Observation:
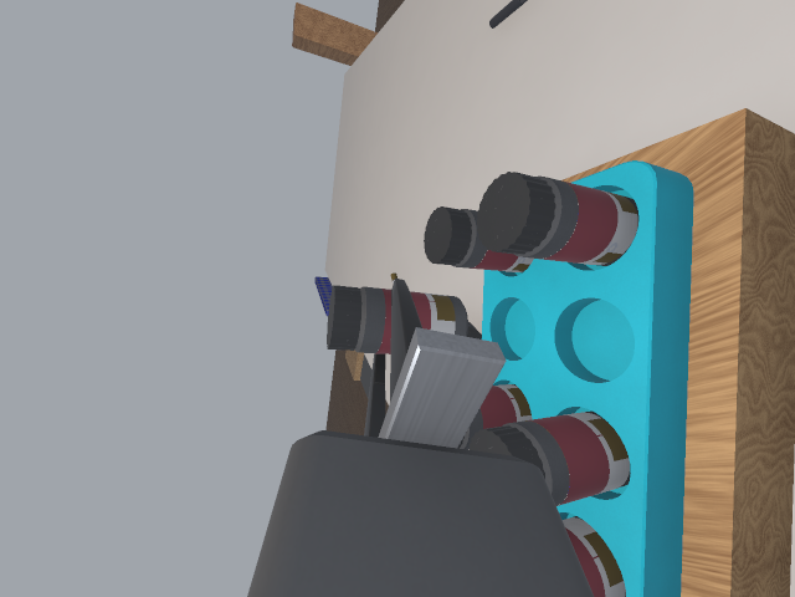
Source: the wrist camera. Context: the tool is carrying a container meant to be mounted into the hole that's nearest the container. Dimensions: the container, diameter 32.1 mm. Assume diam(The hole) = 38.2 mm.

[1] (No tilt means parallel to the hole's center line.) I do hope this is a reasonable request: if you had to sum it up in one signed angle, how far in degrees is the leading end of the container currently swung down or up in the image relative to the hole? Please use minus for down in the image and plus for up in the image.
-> -3.9°
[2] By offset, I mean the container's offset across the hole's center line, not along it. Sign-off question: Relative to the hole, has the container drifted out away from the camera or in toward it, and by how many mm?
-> In toward the camera, 6 mm
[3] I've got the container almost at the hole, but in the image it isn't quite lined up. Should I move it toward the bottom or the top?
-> bottom
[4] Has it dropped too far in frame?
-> No
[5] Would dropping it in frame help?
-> Yes
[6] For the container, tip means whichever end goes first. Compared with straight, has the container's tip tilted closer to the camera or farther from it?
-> Closer to the camera.
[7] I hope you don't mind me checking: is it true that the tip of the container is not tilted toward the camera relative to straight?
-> No
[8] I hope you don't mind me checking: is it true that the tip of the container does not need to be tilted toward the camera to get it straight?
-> Yes
